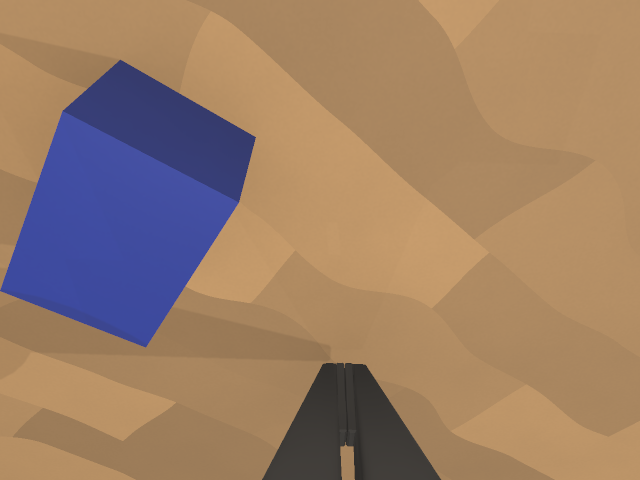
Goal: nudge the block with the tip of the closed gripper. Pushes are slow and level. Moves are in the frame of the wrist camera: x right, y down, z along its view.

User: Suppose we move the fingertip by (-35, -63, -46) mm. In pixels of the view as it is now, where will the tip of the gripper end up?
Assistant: (166, 92)

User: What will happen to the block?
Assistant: It slides, and turns counterclockwise by about 45° (seen from above).

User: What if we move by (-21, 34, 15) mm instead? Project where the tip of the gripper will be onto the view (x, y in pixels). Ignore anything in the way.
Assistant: (272, 467)

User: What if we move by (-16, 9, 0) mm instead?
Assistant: (284, 400)

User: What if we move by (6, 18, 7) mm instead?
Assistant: (364, 424)

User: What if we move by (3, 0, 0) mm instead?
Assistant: (354, 370)

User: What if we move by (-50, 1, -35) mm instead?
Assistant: (108, 420)
